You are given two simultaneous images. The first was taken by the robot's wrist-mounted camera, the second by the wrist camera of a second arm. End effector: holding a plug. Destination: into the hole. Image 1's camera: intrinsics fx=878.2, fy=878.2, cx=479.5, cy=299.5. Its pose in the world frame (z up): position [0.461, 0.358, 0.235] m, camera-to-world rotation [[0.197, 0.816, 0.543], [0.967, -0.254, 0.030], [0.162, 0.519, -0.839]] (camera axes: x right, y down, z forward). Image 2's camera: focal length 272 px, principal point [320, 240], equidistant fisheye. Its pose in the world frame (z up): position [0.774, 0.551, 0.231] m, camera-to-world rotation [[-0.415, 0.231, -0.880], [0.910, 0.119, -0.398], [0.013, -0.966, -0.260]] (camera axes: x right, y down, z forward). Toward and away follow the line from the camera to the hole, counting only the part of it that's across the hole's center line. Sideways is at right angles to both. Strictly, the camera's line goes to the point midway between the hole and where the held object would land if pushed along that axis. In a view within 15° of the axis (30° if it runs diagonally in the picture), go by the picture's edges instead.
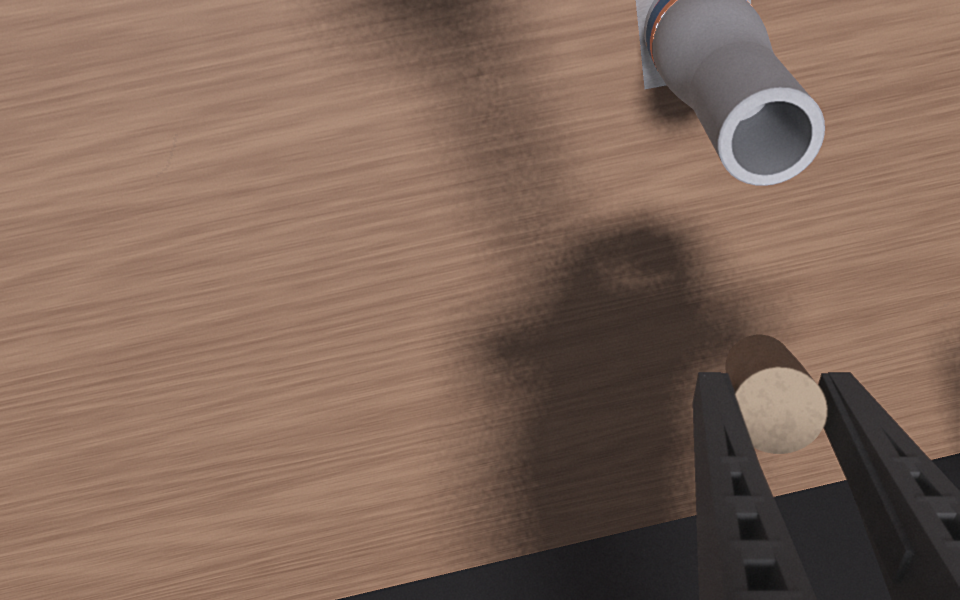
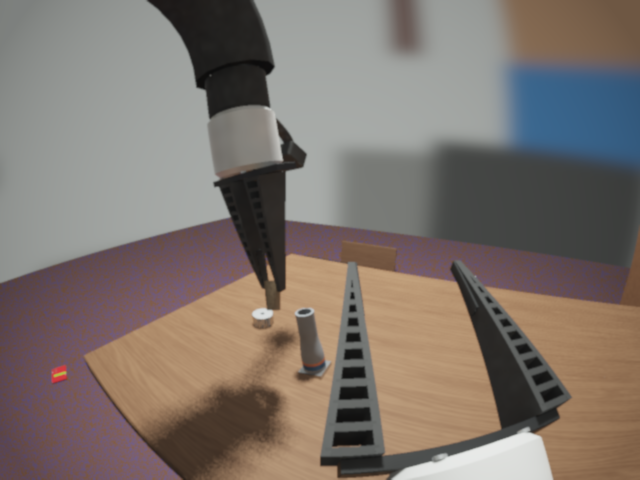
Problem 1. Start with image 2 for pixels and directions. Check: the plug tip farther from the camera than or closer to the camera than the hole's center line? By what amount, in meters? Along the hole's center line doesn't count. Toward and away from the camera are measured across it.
closer, 0.028 m
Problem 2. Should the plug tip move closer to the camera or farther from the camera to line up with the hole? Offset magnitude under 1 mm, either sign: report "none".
farther
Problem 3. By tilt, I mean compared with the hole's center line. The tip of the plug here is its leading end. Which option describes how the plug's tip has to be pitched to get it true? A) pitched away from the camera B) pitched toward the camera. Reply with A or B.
A
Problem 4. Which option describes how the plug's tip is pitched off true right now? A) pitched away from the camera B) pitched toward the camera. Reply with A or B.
B
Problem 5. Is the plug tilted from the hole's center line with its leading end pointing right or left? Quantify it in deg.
left, 8.1 deg
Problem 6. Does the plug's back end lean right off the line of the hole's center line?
yes
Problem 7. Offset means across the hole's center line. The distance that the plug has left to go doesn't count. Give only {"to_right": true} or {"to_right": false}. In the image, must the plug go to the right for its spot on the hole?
{"to_right": true}
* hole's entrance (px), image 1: [771, 139]
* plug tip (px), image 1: [758, 365]
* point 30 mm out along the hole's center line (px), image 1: [819, 208]
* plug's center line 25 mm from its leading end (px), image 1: [775, 404]
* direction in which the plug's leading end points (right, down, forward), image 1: [0.18, -0.21, 0.96]
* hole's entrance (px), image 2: [304, 311]
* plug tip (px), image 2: [273, 310]
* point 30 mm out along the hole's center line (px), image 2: [299, 286]
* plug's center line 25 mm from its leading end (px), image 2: [272, 284]
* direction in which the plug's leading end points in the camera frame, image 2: [0.06, 0.97, -0.21]
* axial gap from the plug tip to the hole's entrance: 0.021 m
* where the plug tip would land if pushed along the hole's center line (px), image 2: [277, 328]
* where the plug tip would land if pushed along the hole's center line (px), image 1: [734, 309]
